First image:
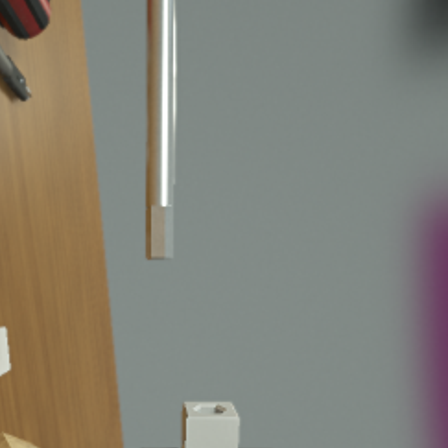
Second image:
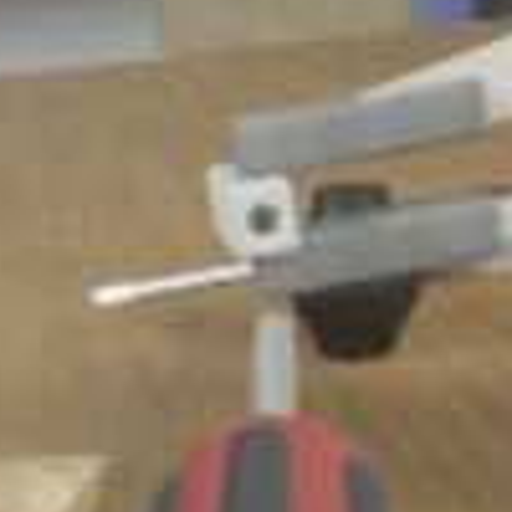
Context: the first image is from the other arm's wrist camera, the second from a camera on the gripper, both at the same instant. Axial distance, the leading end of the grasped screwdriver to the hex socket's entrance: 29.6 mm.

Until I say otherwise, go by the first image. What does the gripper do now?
Tilt the grasped screwdriver's rear end 8° to the near side, pivoting on its tip. Roll it 11° counterclockwise, as seen from its rear end. Move the grasped screwdriver 10.8 mm right and 3.1 mm to the near side. Then guide it straight in.
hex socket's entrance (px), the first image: [209, 409]
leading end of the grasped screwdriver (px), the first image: [159, 259]
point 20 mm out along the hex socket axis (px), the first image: [213, 311]
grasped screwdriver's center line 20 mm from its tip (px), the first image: [160, 153]
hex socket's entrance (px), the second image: [263, 222]
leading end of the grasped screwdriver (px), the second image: [274, 330]
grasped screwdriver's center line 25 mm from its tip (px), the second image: [273, 376]
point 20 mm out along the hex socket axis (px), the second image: [281, 242]
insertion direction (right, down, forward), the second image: [0.02, -0.26, 0.97]
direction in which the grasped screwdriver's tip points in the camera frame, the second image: [0.16, -0.28, 0.95]
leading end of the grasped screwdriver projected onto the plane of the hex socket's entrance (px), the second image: [249, 291]
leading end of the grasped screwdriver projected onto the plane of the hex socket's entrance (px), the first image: [157, 402]
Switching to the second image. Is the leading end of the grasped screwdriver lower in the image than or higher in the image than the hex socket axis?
lower
